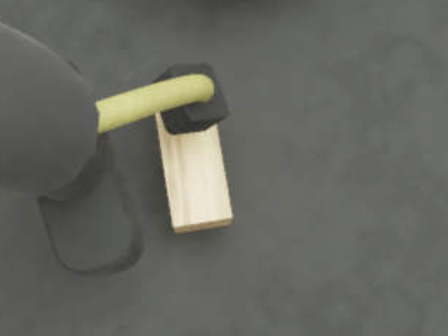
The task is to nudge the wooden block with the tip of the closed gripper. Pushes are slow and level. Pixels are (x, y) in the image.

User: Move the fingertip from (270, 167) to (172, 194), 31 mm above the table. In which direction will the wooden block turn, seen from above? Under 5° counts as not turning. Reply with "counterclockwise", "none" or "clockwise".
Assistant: clockwise
